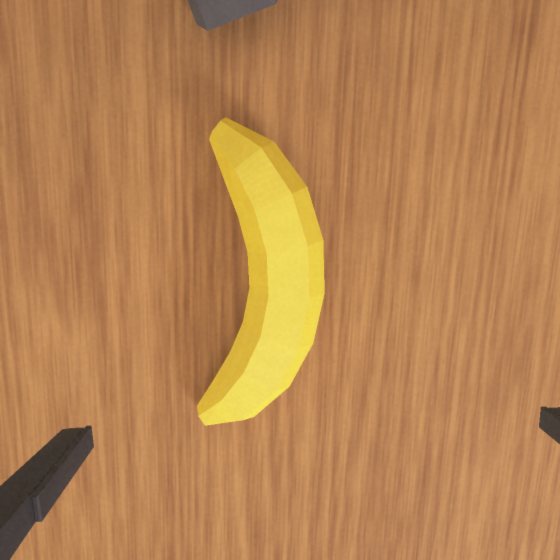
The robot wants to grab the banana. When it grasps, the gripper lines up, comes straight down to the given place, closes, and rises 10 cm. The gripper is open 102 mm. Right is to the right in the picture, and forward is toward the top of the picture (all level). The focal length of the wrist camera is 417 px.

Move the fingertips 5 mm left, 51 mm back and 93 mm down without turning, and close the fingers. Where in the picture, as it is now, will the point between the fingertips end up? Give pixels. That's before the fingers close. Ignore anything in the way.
(281, 420)

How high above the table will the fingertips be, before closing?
14 mm

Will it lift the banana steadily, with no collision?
No.

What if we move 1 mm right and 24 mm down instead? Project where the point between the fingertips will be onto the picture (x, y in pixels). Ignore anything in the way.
(314, 382)

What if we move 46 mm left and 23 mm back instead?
(124, 521)

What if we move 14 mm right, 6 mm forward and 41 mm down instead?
(347, 339)

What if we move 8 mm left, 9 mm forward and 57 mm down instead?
(277, 317)
